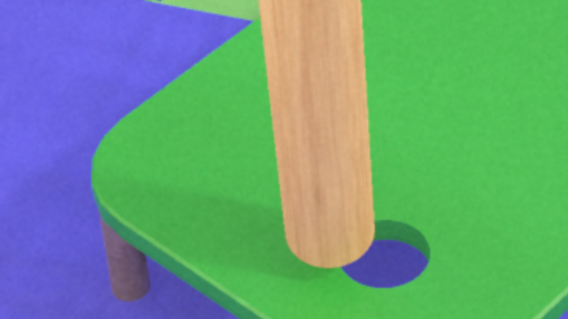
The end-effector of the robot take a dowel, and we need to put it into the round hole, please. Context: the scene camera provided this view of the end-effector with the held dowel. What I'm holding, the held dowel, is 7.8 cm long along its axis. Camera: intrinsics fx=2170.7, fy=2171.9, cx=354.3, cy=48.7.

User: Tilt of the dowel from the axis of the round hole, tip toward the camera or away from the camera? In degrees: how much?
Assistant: Away, 8°

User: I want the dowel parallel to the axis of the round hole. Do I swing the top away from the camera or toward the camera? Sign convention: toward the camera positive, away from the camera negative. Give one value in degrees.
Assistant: -8

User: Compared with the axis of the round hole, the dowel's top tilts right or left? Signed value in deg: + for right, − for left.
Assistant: -1

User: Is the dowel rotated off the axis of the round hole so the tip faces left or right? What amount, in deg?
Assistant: Right, 1°

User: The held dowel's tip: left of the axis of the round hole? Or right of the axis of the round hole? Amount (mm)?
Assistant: Left, 6.1 mm
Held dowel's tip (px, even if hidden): (330, 234)
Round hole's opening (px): (384, 253)
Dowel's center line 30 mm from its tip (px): (315, 69)
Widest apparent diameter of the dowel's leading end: 74 px
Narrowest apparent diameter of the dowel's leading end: 61 px
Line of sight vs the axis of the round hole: 43°
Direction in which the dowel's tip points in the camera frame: [0.04, 0.64, 0.77]
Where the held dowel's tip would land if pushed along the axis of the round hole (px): (331, 255)
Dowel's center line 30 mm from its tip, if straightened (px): (317, 38)
